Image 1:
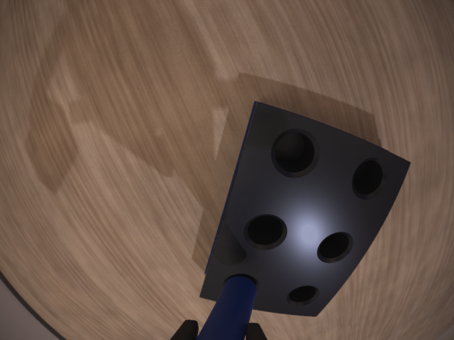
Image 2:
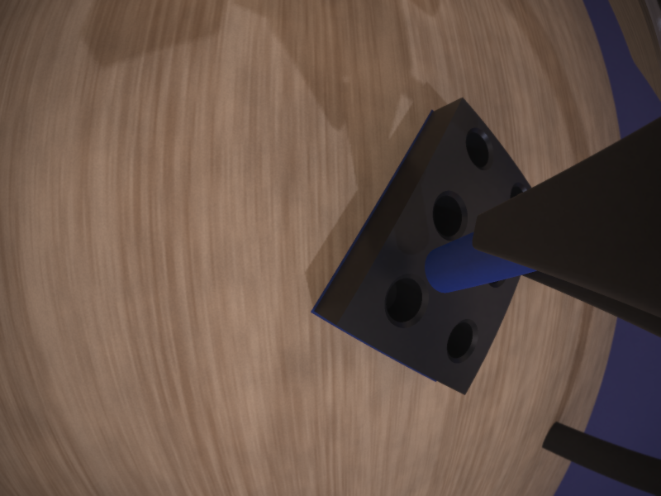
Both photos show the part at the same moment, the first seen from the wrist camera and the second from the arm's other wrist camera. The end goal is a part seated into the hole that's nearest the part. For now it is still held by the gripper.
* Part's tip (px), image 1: [240, 289]
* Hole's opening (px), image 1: [241, 285]
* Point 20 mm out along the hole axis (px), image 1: [238, 312]
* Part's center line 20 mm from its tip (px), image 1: [231, 314]
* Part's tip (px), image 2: [443, 270]
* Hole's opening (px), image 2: [407, 301]
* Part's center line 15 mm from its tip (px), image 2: [471, 260]
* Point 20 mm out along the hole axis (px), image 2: [442, 310]
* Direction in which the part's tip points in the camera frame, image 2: [-0.31, 0.25, 0.92]
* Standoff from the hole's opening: 14.7 mm
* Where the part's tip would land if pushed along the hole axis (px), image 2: [417, 267]
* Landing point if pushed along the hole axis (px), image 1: [242, 270]
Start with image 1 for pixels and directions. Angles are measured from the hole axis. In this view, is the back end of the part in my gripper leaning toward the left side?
Yes
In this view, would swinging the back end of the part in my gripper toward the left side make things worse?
Yes
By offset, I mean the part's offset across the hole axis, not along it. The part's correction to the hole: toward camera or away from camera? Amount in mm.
Away from camera, 13.9 mm.
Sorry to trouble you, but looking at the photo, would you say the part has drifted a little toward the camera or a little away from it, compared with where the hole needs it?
toward
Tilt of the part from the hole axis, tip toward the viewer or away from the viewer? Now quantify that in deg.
14° away
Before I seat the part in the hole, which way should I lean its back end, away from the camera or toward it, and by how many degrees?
Away from the camera, by 14 degrees.
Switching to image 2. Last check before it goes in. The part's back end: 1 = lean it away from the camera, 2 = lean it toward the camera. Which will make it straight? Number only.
1
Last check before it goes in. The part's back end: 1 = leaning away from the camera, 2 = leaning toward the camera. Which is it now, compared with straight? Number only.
2
